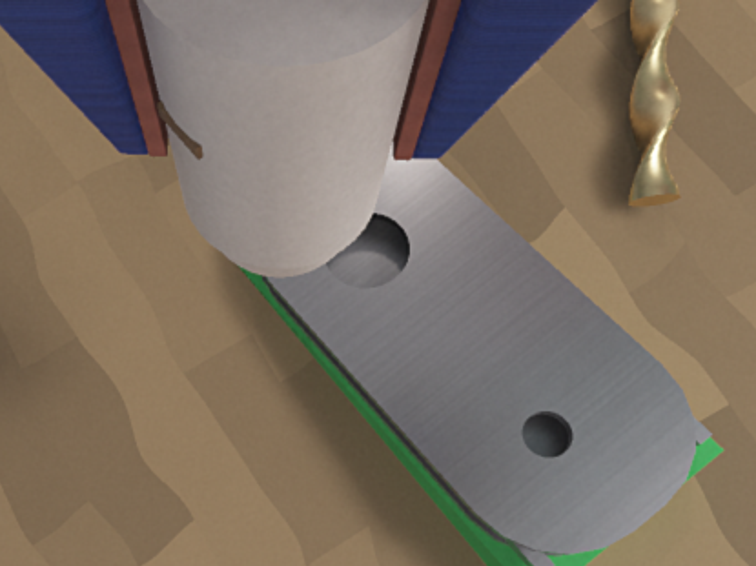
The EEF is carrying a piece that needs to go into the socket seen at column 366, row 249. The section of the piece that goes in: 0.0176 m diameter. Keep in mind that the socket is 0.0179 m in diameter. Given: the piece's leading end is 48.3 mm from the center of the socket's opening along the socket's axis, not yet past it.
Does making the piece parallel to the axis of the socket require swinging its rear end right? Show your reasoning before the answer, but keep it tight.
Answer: Leading end at (279, 215)
20 mm back along its center line: (281, 70)
If it were straight, that would be at (252, 73)
The difference has a component of 29.0 px right
At about 11.47 px/mm, that's 29.0 / 11.47 = 2.5 mm
Its rear end leans asin(2.5 / 20) = 7° that way, so its leading end points left
Answer: No
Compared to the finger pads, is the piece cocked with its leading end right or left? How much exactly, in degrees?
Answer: 0°
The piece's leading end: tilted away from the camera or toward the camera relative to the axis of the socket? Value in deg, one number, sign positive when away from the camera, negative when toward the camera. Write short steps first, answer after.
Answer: Leading end at (279, 215)
20 mm back along its center line: (281, 70)
If it were straight, that would be at (252, 73)
The difference has a component of 1.7 px away from the camera
At about 9.28 px/mm, that's 1.7 / 9.28 = 0.2 mm
Its rear end leans asin(0.2 / 20) = 1° that way, so its leading end points toward the camera
Answer: -1
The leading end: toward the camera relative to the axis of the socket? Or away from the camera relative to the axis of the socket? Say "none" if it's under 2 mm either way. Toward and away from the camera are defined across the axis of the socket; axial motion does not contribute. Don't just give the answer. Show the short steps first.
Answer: Leading end at (279, 215), socket at (366, 249)
Gap along the axis ≈ 48.3 mm
Pushed straight in, it lands at (308, 363)
Its miss has a component of 109.9 px toward the camera
Scale that way ≈ 4.42 px/mm
Offset = 109.9 / 4.42 = 24.9 mm
Answer: Toward
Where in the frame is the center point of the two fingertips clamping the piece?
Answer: (280, 140)
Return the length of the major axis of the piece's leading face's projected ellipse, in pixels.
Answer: 138 px
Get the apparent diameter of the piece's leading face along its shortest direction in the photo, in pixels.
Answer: 119 px
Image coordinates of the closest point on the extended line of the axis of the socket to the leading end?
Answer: (376, 39)
